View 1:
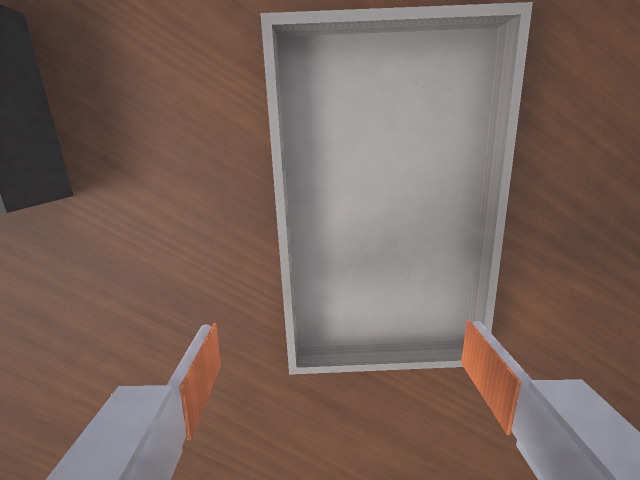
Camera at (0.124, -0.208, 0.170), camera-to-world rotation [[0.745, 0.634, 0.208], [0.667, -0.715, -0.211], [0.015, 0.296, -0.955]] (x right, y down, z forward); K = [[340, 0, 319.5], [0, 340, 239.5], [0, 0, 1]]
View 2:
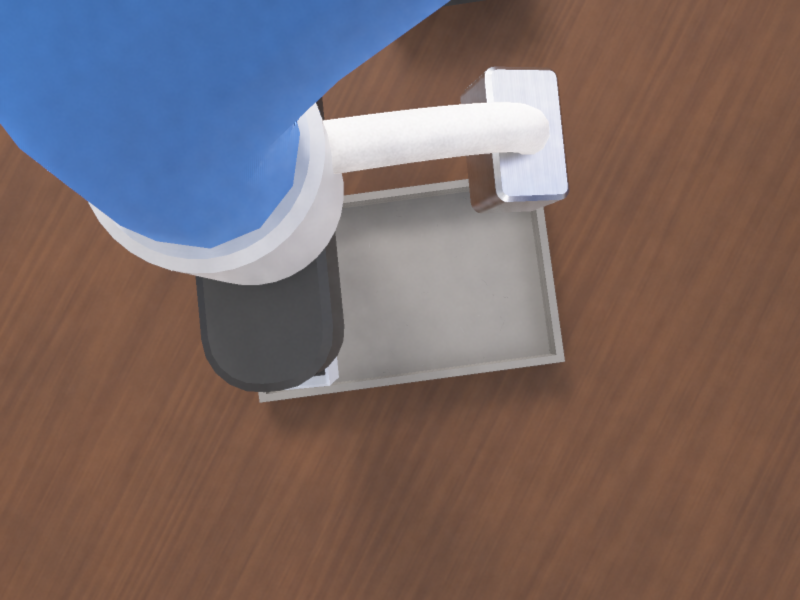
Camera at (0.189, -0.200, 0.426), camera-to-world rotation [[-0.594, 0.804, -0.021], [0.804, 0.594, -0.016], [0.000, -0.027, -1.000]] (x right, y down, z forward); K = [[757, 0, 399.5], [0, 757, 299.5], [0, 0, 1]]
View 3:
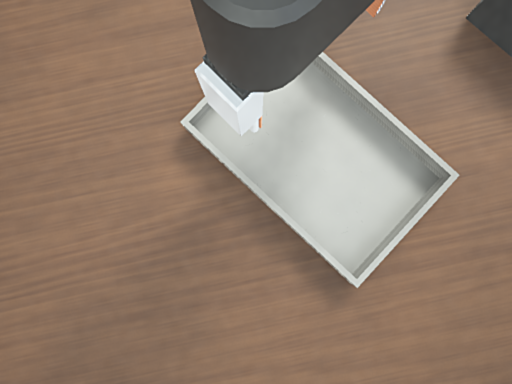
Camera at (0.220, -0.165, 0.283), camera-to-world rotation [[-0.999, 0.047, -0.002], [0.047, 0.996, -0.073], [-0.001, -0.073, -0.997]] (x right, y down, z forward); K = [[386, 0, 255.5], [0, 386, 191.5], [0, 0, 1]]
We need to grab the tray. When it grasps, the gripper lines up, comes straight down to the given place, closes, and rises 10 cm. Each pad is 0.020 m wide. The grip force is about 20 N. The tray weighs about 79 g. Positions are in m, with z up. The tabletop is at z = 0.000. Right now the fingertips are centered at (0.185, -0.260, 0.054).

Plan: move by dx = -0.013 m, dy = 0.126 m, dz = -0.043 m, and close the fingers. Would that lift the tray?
Yes.

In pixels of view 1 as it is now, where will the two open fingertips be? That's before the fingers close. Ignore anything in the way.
(399, 77) and (624, 76)

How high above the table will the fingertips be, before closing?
0.011 m

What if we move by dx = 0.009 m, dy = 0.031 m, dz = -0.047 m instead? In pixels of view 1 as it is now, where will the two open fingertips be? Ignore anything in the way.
(294, 260) and (482, 258)

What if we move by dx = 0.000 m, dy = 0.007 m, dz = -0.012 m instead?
(236, 317) and (464, 315)
